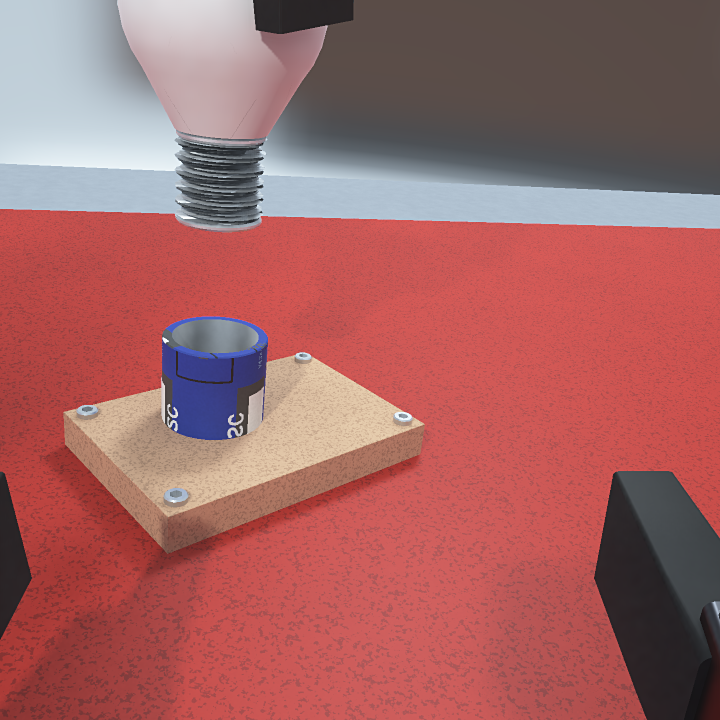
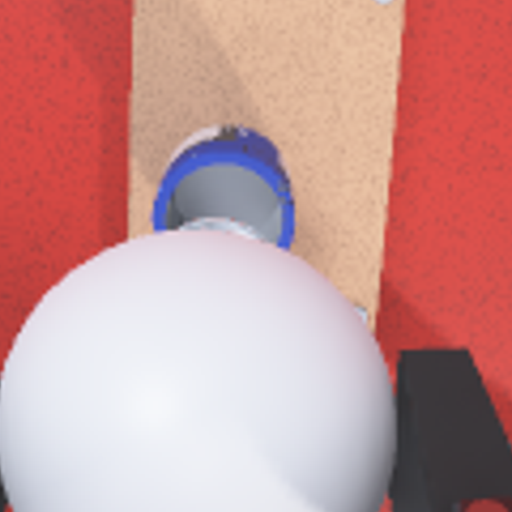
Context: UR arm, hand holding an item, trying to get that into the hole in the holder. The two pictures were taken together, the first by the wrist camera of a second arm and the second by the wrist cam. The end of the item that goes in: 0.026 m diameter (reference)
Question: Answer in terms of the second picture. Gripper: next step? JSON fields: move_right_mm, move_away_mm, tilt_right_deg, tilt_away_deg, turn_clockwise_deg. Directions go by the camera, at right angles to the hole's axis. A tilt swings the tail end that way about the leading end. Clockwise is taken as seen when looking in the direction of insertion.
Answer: {"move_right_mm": 0.3, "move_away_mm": -0.1, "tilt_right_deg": 1, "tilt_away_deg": 0, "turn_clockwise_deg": 0}
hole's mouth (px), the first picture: [215, 335]
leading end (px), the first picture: [218, 221]
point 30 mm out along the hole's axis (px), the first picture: [218, 242]
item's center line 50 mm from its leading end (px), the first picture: [224, 39]
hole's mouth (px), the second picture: [223, 220]
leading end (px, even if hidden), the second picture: [216, 278]
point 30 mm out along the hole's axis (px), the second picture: [218, 266]
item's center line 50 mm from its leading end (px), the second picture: [199, 400]
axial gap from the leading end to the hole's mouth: 37 mm
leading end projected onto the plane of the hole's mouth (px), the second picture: [222, 221]
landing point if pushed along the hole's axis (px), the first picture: [214, 335]
